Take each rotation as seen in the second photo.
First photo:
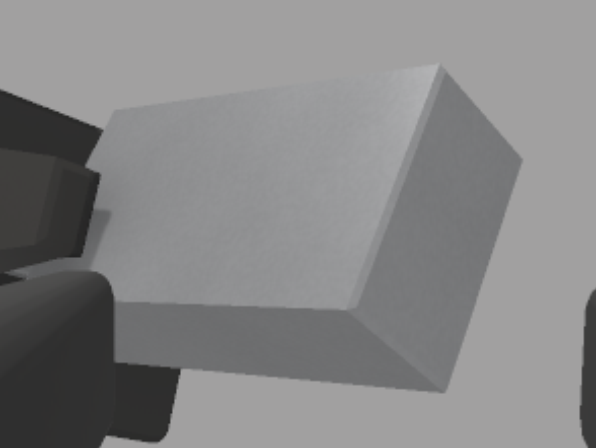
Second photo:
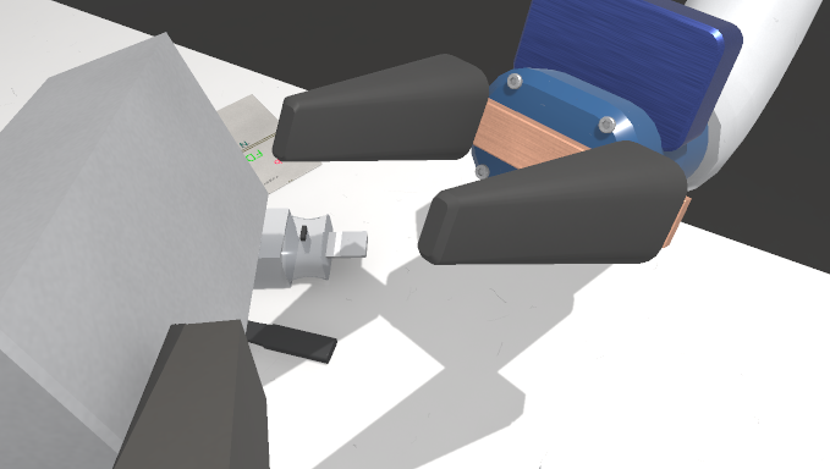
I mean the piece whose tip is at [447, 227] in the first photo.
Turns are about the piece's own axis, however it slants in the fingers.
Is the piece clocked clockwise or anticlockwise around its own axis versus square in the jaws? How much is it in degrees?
15.7° anticlockwise

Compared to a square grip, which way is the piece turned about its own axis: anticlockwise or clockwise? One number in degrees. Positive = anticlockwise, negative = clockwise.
15.7
